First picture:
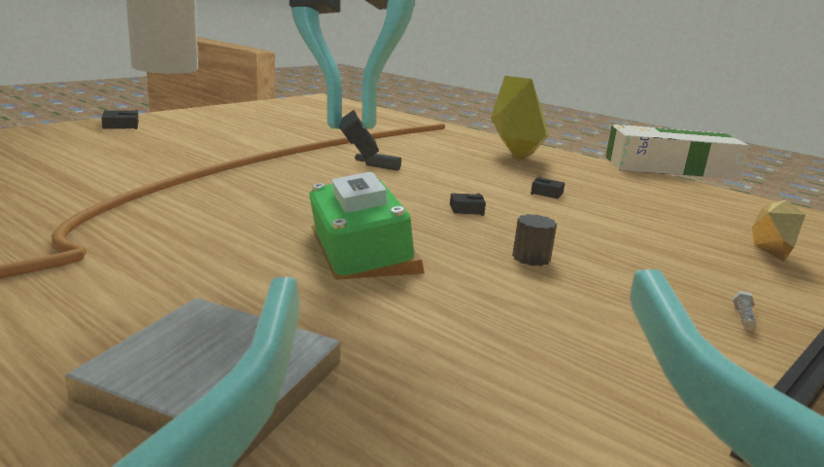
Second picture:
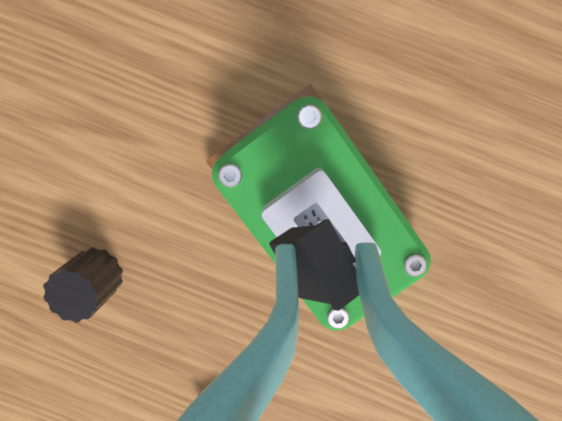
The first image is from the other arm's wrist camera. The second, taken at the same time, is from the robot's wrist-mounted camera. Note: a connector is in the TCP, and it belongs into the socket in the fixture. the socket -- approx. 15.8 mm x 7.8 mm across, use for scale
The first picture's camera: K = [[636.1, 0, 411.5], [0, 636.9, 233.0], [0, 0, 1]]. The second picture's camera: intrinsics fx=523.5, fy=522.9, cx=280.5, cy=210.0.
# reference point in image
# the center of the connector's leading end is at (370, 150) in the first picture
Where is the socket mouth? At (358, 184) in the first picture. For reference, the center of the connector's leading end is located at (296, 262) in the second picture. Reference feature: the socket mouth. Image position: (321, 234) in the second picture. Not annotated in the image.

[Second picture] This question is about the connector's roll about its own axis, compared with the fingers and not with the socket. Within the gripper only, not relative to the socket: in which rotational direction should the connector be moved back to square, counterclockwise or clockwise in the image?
Clockwise
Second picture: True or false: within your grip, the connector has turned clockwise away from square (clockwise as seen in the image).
False
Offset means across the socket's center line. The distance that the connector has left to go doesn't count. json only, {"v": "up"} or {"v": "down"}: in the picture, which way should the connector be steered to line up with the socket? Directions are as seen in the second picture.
{"v": "up"}
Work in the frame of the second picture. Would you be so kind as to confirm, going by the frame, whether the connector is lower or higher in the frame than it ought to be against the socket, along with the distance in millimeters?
Lower, 3.1 mm
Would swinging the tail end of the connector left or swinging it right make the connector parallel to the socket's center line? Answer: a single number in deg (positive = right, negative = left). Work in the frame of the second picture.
-23
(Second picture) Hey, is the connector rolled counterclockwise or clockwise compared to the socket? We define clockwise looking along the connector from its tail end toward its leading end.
Clockwise
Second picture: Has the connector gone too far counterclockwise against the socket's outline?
No
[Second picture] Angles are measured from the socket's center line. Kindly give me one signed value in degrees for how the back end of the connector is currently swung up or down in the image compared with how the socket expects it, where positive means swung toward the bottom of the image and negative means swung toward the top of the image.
-14°
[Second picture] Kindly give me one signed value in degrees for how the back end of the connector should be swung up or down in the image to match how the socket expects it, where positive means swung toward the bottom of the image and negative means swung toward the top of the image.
+14°
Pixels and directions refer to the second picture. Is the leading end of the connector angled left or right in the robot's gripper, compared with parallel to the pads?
Left
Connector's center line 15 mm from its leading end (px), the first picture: (351, 124)
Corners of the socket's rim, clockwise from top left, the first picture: (346, 180), (362, 177), (370, 187), (353, 191)
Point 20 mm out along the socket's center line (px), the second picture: (329, 255)
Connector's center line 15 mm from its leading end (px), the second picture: (327, 264)
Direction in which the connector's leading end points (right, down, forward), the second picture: [-0.40, 0.07, 0.91]
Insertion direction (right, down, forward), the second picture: [-0.01, -0.20, 0.98]
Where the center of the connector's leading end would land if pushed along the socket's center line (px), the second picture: (294, 245)
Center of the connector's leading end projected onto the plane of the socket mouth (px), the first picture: (374, 182)
